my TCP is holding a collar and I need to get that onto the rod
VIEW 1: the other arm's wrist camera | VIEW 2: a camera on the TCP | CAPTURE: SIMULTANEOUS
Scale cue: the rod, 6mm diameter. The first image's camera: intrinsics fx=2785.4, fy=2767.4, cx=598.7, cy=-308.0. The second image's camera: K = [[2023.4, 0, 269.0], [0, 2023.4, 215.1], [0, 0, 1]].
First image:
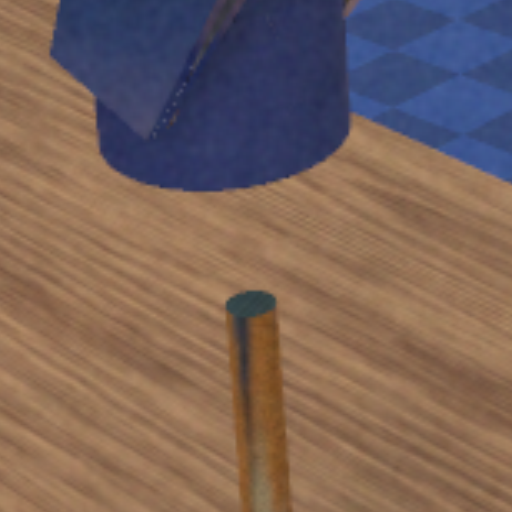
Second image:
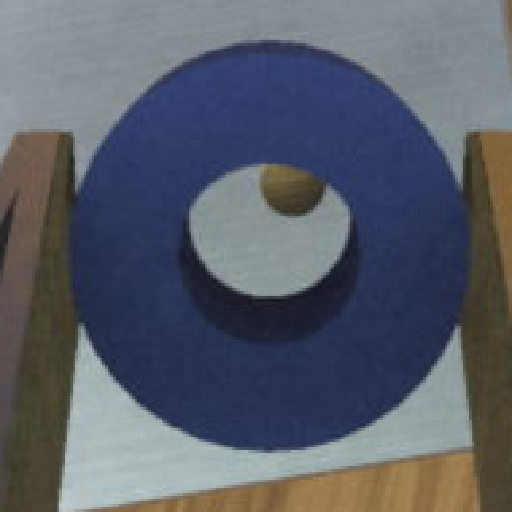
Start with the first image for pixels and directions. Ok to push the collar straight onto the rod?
Yes. It's lined up and straight, so guide it straight on.
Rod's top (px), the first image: x=251, y=303
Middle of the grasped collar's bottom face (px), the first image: x=225, y=133
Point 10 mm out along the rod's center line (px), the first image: x=245, y=228
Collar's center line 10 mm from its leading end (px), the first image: x=219, y=53
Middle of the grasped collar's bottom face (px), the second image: x=269, y=217
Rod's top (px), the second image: x=293, y=184
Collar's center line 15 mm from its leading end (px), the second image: x=269, y=244
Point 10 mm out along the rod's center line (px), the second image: x=294, y=197
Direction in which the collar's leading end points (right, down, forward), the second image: [0.00, -0.13, 0.99]
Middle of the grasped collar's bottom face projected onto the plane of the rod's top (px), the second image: x=269, y=184
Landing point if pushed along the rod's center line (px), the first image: x=239, y=312
